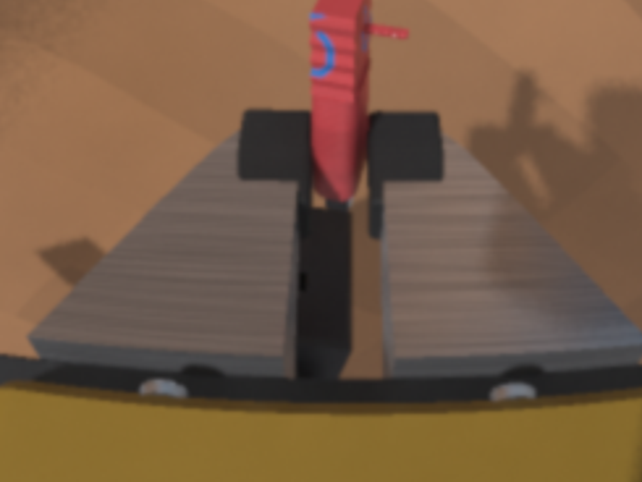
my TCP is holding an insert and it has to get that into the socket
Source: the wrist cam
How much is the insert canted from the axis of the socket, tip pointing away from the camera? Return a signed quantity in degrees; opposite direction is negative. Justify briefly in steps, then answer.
If it were straight, the insert would be seen about 41° from end-on
It's seen about 39° from end-on
Its tail end leans 41 - 39 = 2° toward the camera, so its tip points away from the camera
=> 2

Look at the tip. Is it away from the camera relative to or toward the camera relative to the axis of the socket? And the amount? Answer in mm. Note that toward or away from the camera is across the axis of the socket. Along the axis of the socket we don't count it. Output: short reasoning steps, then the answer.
Tip at (340, 201), socket at (296, 281)
Gap along the axis ≈ 23.7 mm
Pushed straight in, it lands at (312, 282)
Its miss has a component of 3.3 px away from the camera
Scale that way ≈ 4.54 px/mm
Offset = 3.3 / 4.54 = 0.7 mm
=> Away, 0.7 mm

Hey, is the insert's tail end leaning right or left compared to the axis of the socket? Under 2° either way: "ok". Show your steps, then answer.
Tip at (340, 201)
30 mm back along its center line: (341, 54)
If it were straight, that would be at (388, 57)
The difference has a component of 45.4 px left
At about 7.67 px/mm, that's 45.4 / 7.67 = 5.9 mm
Its tail end leans asin(5.9 / 30) = 11° that way, so its tip points right
=> Left
